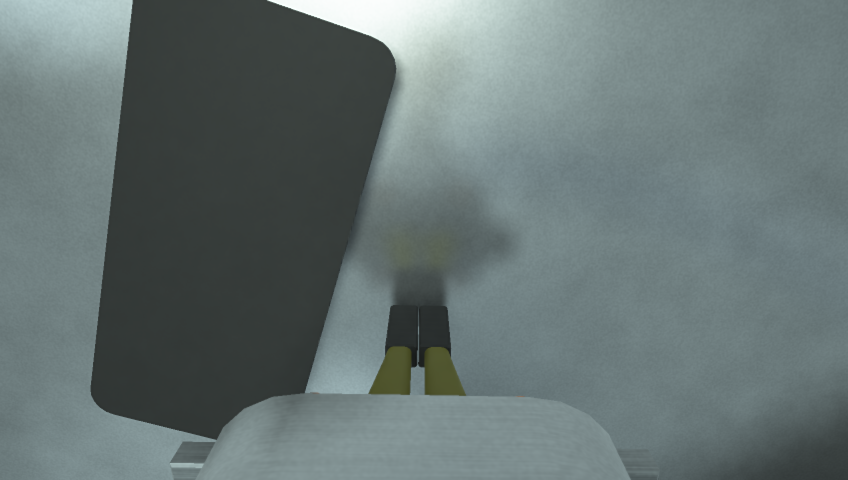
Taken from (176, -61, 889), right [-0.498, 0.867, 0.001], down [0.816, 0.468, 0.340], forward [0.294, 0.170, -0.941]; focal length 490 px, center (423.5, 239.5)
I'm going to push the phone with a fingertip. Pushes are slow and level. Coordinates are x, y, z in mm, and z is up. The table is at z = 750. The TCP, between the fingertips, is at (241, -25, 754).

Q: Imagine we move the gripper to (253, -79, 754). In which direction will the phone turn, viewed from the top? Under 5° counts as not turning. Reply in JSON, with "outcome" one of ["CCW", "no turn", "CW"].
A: {"outcome": "CW"}

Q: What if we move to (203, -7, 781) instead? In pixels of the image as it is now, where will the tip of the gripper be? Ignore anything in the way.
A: (561, 281)
